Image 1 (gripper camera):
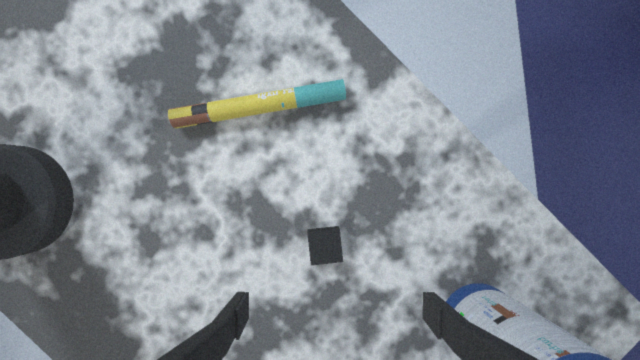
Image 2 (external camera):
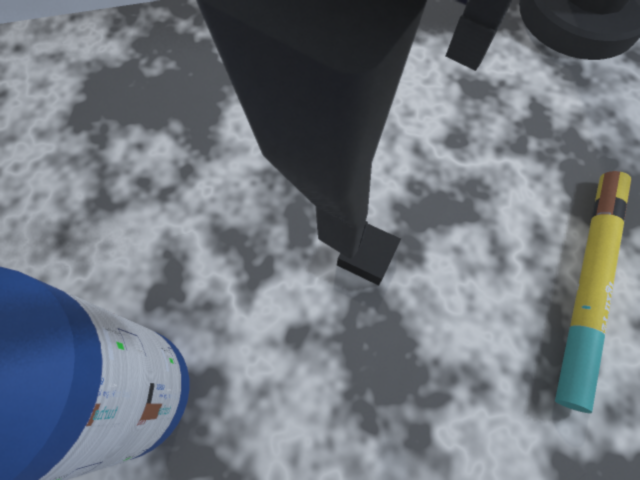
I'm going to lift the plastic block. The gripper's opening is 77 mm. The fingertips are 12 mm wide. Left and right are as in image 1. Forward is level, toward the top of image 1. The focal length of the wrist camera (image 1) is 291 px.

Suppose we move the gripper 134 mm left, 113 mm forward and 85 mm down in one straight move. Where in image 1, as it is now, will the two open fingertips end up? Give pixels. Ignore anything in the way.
(88, 97) and (196, 99)

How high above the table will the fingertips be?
32 mm

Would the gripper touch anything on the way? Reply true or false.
false

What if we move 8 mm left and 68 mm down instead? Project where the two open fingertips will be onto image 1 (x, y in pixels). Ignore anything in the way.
(260, 260) and (374, 260)

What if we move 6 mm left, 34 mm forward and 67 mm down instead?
(262, 210) and (377, 211)

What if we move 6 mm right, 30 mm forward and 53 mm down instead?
(278, 218) and (401, 219)

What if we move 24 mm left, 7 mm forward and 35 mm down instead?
(219, 264) and (357, 265)

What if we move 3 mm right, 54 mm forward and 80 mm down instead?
(278, 180) and (386, 181)

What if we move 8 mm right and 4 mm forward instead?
(267, 295) and (441, 296)
